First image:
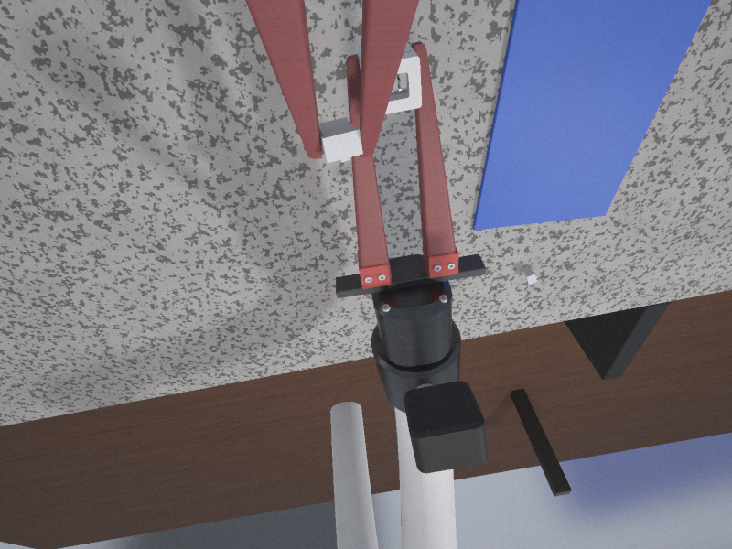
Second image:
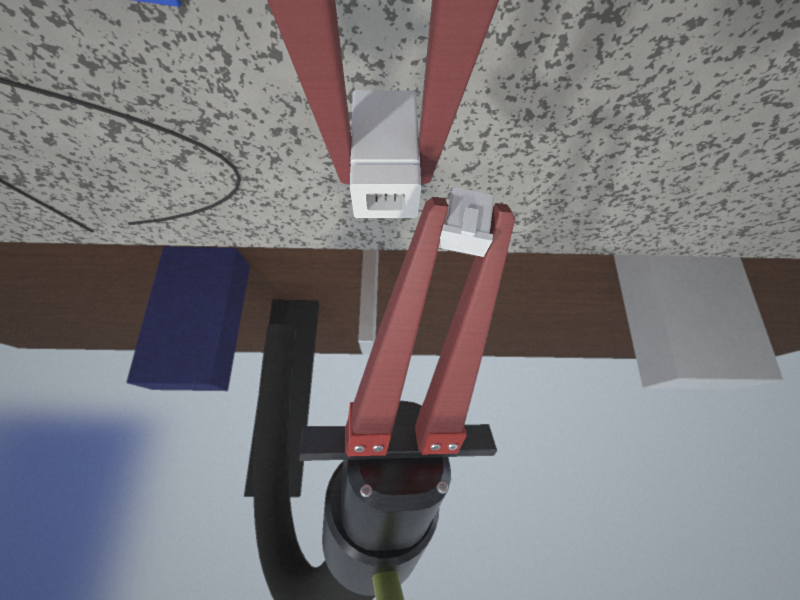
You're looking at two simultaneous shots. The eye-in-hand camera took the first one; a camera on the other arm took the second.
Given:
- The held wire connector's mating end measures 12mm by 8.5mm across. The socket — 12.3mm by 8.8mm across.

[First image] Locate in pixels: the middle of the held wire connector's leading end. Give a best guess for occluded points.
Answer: (333, 131)
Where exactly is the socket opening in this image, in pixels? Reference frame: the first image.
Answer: (392, 88)
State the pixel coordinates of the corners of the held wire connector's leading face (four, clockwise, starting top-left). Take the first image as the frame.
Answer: (316, 123), (346, 116), (350, 138), (321, 145)
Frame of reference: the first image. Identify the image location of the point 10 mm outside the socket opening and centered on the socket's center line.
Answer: (396, 96)
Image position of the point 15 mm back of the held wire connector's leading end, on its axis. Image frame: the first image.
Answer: (343, 146)
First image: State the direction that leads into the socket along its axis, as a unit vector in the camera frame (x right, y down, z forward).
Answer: [-0.07, -0.69, 0.72]
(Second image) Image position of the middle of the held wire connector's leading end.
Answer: (470, 199)
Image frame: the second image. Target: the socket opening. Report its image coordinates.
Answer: (385, 202)
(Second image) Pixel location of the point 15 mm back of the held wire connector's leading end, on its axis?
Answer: (463, 243)
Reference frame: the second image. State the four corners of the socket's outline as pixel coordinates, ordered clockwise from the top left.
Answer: (365, 193), (405, 193), (404, 210), (367, 210)
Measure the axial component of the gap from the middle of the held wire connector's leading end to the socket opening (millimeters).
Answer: 6 mm
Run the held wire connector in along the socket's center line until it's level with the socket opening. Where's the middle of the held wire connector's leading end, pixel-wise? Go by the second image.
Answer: (469, 182)
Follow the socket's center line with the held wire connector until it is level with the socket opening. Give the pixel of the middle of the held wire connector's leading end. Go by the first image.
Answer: (333, 125)
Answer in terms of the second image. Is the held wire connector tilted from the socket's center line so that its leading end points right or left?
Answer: right
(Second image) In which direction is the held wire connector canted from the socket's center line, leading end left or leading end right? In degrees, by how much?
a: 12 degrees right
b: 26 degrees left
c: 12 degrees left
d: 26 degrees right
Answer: a
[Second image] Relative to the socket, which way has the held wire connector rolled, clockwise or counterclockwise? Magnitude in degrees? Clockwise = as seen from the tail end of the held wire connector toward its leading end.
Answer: clockwise, 2 degrees
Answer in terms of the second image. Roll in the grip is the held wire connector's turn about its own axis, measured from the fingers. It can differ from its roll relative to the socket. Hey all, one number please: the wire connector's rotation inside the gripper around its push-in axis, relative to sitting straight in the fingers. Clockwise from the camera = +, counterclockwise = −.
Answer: -8°
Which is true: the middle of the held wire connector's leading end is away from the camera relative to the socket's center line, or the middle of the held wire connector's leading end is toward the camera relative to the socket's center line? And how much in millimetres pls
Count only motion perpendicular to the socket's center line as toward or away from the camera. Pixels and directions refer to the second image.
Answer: toward, 6 mm
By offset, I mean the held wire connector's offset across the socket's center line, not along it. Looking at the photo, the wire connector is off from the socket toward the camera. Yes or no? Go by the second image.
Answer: Yes
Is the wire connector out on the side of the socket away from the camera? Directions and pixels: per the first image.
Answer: Yes
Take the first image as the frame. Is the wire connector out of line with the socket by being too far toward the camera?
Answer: No
